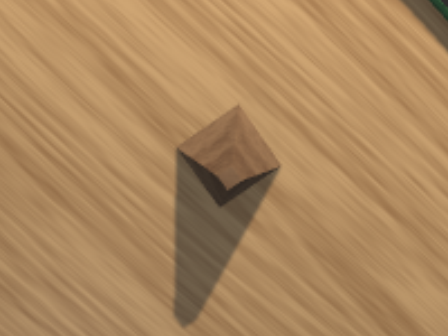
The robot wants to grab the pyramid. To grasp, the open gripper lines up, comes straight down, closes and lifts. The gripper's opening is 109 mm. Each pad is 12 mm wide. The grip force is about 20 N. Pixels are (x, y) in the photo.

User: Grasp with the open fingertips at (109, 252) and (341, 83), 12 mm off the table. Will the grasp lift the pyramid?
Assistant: Yes.
